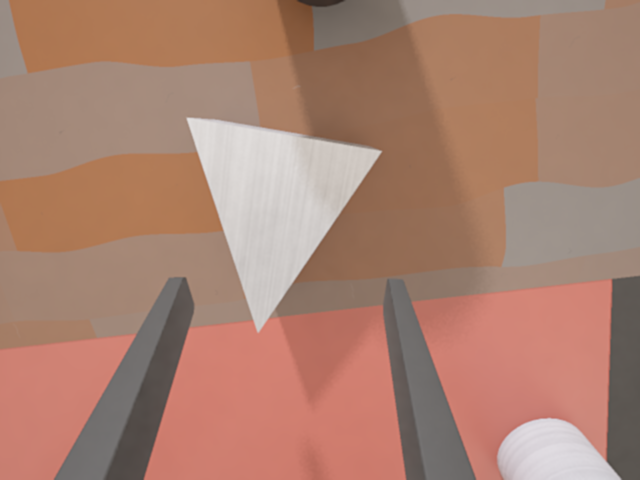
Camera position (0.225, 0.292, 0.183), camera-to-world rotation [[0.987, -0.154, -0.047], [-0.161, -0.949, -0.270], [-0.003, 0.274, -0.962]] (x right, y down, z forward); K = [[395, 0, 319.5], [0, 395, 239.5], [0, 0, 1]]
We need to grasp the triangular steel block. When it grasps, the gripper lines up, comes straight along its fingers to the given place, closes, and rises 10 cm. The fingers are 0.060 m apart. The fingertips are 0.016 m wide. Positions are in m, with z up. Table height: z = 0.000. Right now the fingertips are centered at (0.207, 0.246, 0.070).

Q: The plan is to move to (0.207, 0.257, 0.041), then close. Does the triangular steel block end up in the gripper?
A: No

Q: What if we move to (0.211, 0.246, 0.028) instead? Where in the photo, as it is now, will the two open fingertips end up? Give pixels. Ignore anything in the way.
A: (233, 248) and (379, 249)

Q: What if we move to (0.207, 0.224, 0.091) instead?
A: (185, 394) and (406, 396)

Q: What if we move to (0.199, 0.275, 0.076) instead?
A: (127, 206) and (346, 207)

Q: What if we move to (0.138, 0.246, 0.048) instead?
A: (27, 295) and (189, 297)

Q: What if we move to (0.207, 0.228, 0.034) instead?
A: (229, 296) and (376, 297)

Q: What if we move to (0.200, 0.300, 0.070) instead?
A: (114, 113) and (334, 115)

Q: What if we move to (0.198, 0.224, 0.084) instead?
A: (163, 382) and (369, 384)
